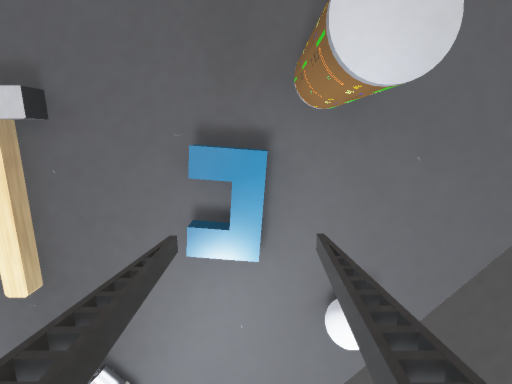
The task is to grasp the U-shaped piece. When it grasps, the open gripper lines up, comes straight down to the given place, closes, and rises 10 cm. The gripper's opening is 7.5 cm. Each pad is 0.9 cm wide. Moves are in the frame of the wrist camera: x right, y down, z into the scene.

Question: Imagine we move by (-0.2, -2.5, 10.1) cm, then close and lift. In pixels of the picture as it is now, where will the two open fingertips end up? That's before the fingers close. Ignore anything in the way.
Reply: (206, 195) and (290, 193)

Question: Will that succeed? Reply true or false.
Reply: true
